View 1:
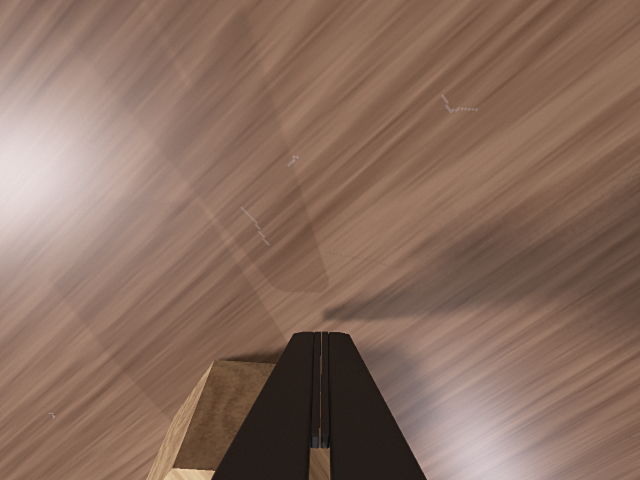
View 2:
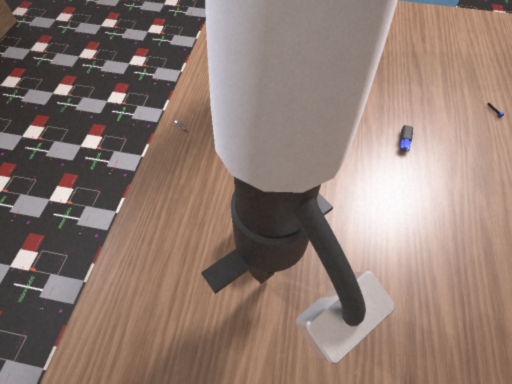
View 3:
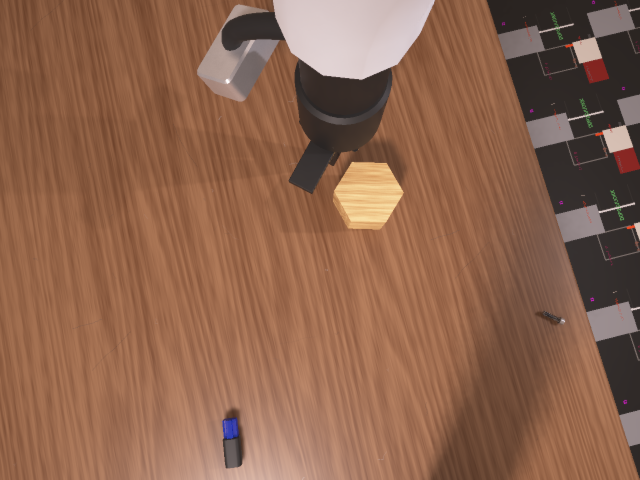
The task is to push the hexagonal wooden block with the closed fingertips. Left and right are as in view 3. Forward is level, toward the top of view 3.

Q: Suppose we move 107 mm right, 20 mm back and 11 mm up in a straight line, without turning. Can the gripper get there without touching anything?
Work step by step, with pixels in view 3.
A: Path of the gripper's tip: [335, 158] to [456, 175]
Height above the table: 9 mm to 20 mm
After 16 mm, a finger hits the hexagonal wooden block at [350, 165].
Answer: No
